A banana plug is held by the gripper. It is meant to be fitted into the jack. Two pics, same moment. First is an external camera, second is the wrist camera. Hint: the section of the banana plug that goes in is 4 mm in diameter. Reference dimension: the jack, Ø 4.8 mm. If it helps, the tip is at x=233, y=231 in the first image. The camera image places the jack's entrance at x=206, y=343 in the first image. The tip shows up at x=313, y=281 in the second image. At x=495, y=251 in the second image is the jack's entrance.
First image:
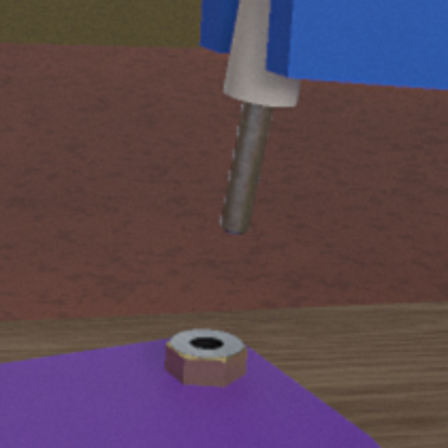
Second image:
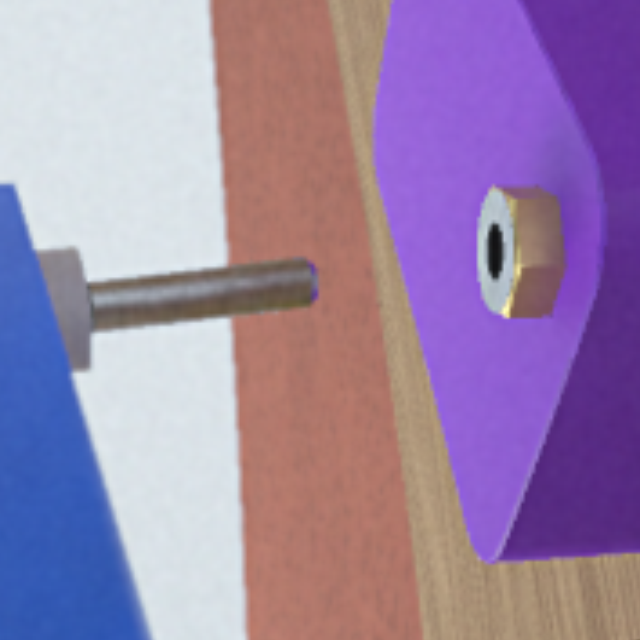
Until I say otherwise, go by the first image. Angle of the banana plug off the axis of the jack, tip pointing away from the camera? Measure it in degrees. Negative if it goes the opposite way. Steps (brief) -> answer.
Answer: If it were straight, the banana plug would be seen about 72° from end-on
It's seen about 75° from end-on
Its tail end leans 75 - 72 = 3° further from the camera, so its tip points nearer to the camera
Final answer: -3
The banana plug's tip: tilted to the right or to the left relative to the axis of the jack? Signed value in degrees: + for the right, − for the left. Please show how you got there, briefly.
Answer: Tip at x=233, y=231
20 mm back along its center line: x=262, y=81
If it were straight, that would be at x=243, y=80
The difference has a component of 19.6 px to the right
At about 7.87 px/mm, that's 19.6 / 7.87 = 2.5 mm
Its tail end leans asin(2.5 / 20) = 7° that way, so its tip points to the left
Final answer: -7
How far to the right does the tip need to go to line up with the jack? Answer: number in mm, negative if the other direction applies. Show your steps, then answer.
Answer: Tip at x=233, y=231, jack at x=206, y=343
Gap along the axis ≈ 15.5 mm
Pushed straight in, it lands at x=226, y=340
Its miss has a component of 19.6 px to the right
Scale that way ≈ 7.35 px/mm
Offset = 19.6 / 7.35 = 2.7 mm
Final answer: -2.7
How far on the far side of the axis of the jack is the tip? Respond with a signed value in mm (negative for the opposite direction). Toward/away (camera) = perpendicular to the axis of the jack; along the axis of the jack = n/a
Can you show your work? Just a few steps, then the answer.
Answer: The first image: tip at x=233, y=231, jack at x=206, y=343
The second image: tip at x=313, y=281, jack at x=495, y=251
Let g be the gap along the axis, d the offset away from the first image's camera, and s the offset to the right in the first image
s ≈ 2.7 mm
In the first image it looks 14.9 mm out along the axis: 0.93 g + 0.38 d = 14.9
In the second image it looks 14.1 mm out along the axis: 0.95 g - 0.29 d - 0.09 s = 14.1
Solving: g = 15.5 mm, d = 1.3 mm
Final answer: 1.3
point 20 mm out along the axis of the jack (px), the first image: x=215, y=201
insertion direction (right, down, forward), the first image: [-0.04, 0.89, 0.45]
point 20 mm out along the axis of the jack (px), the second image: x=251, y=254
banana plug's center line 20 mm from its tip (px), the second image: x=56, y=311
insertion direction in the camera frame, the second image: [1.00, 0.00, -0.02]
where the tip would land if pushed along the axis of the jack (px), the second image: x=504, y=277
